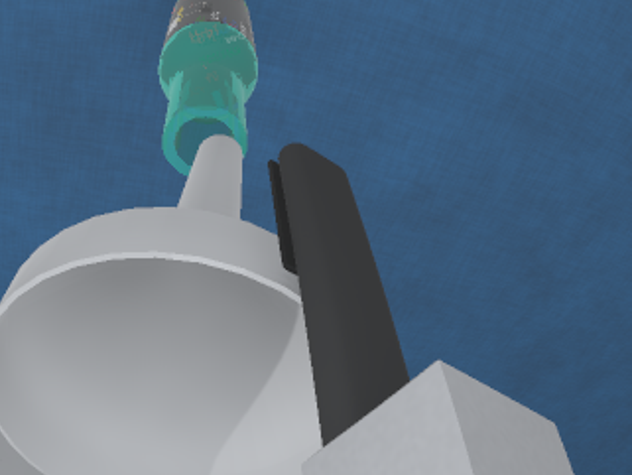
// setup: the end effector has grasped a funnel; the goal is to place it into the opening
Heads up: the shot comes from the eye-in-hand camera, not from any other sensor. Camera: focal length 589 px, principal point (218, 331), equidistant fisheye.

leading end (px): (220, 155)
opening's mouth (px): (204, 143)
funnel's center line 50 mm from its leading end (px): (198, 263)
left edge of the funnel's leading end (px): (197, 154)
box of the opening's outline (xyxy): [174, 116, 235, 169]
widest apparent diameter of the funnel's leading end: 45 px
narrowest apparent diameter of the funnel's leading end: 40 px
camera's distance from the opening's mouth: 15.5 cm
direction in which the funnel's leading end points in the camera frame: [0.08, -0.66, 0.75]
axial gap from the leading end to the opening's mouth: 1.0 mm
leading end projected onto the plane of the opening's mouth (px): (220, 153)
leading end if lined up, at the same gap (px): (204, 145)
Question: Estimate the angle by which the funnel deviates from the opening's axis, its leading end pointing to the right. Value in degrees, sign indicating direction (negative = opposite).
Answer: 5
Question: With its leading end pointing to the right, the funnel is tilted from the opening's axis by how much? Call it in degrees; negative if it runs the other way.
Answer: 5
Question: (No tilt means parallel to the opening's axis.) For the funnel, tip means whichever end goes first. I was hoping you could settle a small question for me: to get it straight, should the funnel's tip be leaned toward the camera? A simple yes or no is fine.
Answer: Yes
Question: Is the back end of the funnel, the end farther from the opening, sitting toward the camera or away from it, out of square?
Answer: Toward the camera
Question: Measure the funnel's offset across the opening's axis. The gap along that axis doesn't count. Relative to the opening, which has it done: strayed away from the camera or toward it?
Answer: away
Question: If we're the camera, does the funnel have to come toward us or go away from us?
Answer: toward us
